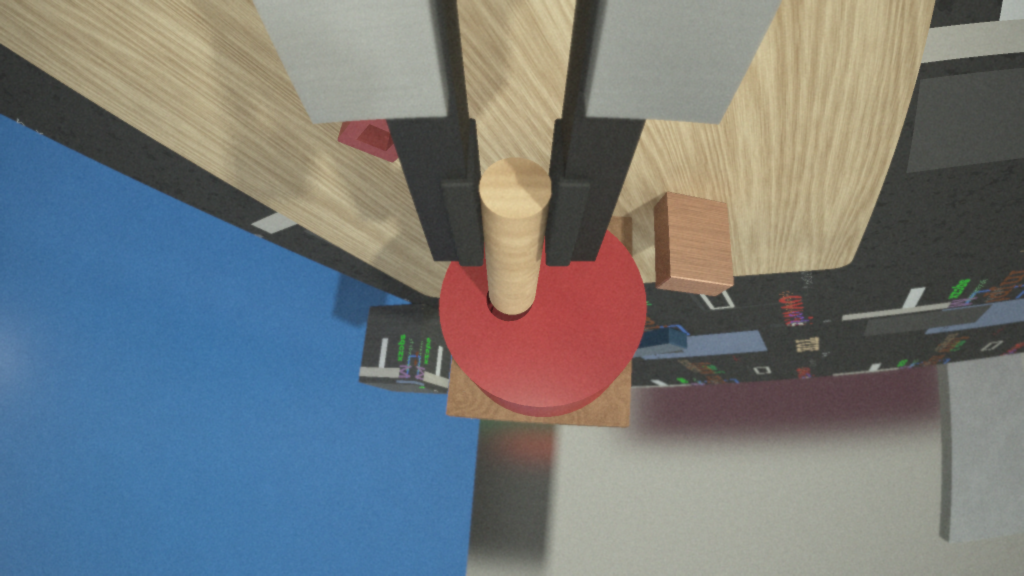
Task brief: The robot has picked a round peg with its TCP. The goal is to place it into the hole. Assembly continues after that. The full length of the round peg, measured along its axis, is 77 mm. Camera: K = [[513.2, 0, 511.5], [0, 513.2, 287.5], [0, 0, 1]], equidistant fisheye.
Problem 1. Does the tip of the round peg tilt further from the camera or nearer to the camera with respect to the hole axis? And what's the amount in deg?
nearer, 1°

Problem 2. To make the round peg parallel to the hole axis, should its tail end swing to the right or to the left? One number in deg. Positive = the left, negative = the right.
4

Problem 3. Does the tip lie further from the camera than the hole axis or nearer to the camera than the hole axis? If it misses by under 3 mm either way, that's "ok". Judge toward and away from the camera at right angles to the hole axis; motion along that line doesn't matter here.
ok

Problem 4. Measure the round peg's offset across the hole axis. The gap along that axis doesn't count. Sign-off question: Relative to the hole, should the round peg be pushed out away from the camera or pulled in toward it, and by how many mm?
In toward the camera, 2.0 mm
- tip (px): (512, 292)
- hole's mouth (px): (509, 298)
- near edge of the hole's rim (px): (514, 320)
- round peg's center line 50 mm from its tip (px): (514, 234)
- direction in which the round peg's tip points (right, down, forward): [-0.01, 0.35, 0.94]
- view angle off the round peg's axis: 20°
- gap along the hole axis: 0.8 mm
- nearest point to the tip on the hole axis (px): (509, 297)
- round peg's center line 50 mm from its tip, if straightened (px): (501, 238)
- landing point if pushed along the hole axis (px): (512, 293)
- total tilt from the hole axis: 4°
